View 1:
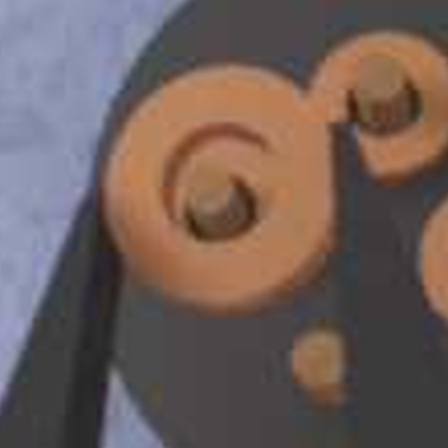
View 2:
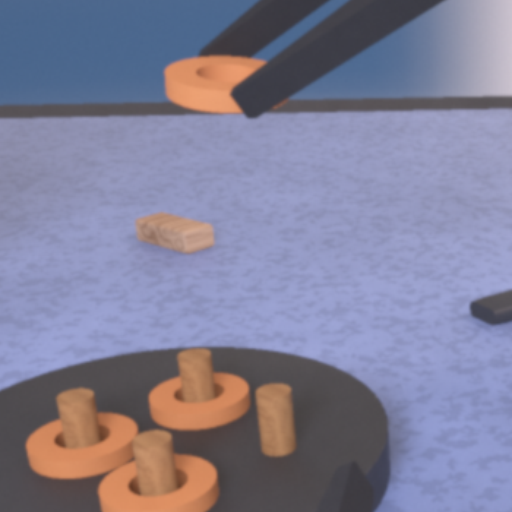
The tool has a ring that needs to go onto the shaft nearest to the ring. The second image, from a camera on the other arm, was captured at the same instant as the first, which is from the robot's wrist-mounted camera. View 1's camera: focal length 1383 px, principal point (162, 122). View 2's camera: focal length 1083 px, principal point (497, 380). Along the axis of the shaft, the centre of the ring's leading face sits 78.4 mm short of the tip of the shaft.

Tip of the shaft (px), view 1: (319, 358)
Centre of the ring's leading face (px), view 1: (232, 193)
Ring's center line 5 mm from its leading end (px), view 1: (218, 182)
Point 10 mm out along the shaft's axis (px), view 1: (311, 345)
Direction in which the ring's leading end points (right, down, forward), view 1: [0.35, 0.29, 0.89]
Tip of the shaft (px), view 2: (273, 390)
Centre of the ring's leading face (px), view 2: (228, 95)
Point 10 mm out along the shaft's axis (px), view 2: (270, 356)
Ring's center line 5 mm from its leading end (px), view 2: (227, 74)
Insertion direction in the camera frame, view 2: [0.00, 0.91, 0.42]
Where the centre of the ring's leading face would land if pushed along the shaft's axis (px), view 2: (259, 393)
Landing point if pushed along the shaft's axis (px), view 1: (315, 337)
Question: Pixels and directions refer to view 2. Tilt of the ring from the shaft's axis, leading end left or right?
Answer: Left
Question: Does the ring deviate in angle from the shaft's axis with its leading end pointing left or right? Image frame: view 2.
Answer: Left
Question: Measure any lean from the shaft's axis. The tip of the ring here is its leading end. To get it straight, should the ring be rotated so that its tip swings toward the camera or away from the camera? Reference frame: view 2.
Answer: Toward the camera
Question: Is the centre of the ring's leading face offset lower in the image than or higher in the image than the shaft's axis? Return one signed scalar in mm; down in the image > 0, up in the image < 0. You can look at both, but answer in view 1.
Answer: -3.6
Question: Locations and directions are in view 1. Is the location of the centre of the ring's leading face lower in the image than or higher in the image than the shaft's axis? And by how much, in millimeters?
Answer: Higher, 3.6 mm
